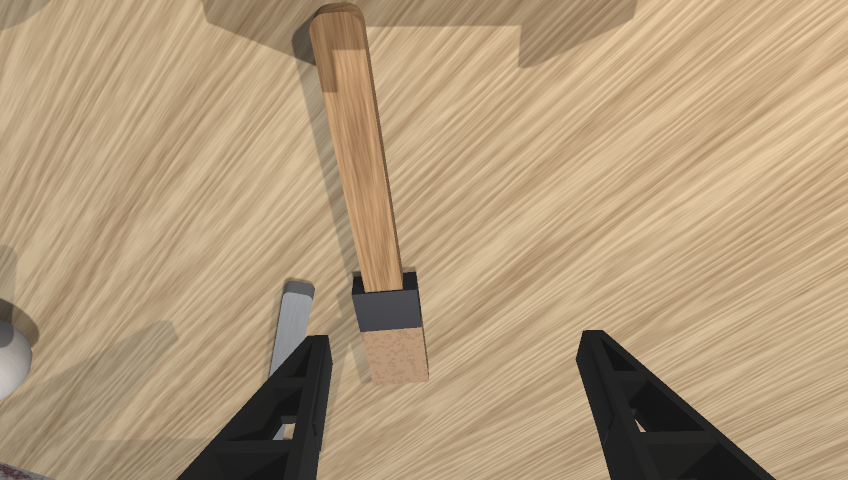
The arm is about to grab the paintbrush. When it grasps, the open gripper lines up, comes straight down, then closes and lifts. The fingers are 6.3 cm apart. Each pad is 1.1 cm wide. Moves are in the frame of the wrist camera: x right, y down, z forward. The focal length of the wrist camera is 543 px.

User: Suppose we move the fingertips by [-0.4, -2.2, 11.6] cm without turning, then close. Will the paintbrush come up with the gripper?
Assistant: No

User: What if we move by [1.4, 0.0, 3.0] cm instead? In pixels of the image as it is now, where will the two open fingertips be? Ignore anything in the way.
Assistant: [392, 330] and [596, 326]

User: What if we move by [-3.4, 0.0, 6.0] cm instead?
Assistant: [264, 316] and [437, 313]
